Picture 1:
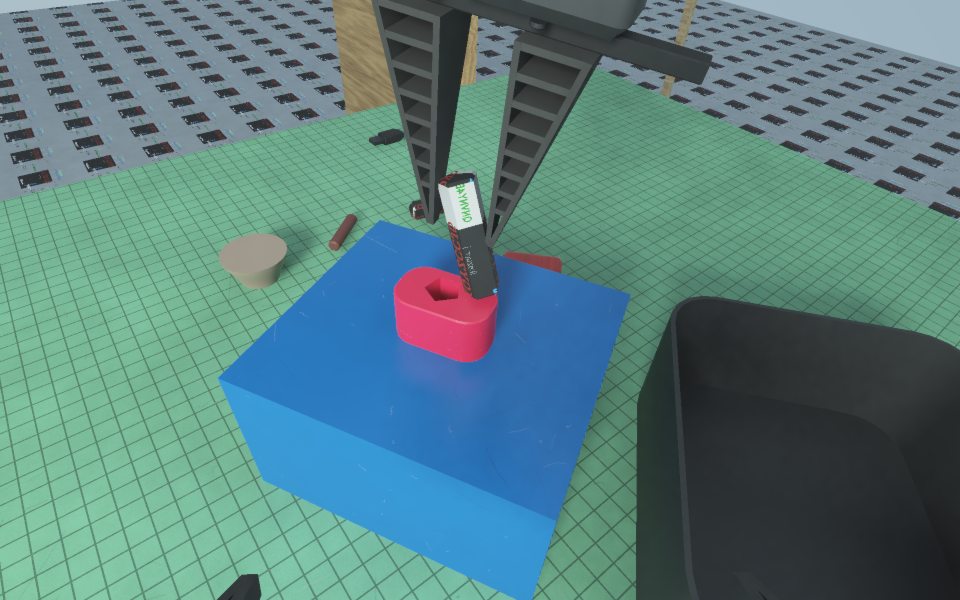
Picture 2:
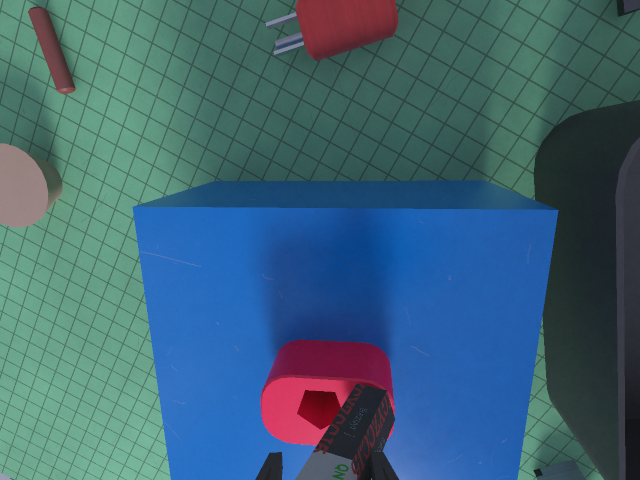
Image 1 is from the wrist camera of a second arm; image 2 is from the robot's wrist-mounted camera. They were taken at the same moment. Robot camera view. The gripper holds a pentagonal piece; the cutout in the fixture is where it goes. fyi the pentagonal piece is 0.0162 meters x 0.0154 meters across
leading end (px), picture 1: (483, 291)
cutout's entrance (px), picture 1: (443, 289)
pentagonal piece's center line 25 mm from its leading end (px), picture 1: (472, 241)
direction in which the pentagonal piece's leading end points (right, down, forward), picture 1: [0.20, 0.83, 0.53]
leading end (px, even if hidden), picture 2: (372, 403)
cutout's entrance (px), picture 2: (320, 408)
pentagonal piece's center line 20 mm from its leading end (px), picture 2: (352, 441)
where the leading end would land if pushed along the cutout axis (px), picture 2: (371, 400)
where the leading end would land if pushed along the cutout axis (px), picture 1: (483, 294)

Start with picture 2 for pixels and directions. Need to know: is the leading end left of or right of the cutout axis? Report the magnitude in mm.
17.0 mm right

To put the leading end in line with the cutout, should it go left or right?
left

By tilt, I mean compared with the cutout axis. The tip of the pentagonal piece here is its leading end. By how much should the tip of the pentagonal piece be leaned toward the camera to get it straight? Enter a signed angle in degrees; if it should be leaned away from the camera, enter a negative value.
3°

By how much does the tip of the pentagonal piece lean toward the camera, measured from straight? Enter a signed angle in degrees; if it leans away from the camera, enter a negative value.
-3°

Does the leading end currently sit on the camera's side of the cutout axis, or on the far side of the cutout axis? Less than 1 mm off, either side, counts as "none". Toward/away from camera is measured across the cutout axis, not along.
camera's side

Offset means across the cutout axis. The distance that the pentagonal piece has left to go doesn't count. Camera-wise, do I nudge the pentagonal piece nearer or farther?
farther

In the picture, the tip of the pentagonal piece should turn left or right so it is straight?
left

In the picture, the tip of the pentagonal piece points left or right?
right

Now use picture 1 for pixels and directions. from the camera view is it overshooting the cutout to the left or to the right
to the right

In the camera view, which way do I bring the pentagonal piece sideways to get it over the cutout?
To the left
